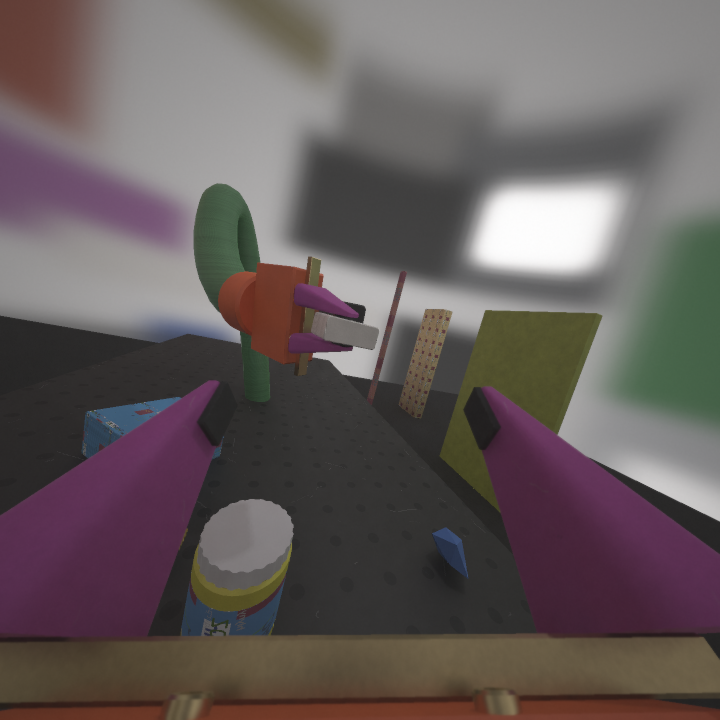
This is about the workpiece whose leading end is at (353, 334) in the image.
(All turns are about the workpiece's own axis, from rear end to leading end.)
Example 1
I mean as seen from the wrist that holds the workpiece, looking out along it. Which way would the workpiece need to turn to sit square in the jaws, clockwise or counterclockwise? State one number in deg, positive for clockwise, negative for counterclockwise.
6
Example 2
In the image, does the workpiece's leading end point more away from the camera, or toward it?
toward
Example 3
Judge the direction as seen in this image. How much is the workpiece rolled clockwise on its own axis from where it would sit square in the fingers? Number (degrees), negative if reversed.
6
